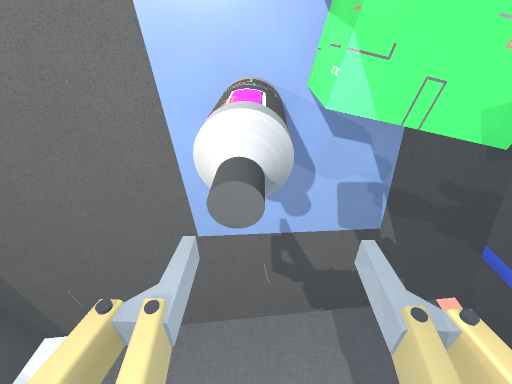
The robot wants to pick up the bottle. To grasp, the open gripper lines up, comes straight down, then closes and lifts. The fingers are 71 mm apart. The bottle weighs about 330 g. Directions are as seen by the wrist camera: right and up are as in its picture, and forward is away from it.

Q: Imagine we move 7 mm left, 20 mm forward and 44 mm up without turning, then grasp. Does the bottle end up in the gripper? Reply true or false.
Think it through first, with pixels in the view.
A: Open fingertips: (192, 155) and (327, 157)
Their height above the table: 149 mm
Way in: clear.
The fingers overlap it by 24 mm from their tips.
They meet a corner or a slope.
That's too steep for friction to hold.
Answer: false

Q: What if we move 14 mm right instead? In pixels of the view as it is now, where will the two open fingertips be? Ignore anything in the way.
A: (228, 248) and (388, 251)

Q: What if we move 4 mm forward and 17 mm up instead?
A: (199, 210) and (354, 213)

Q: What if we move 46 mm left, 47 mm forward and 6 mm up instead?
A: (143, 222) and (255, 224)

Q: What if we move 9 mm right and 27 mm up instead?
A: (217, 188) and (378, 191)
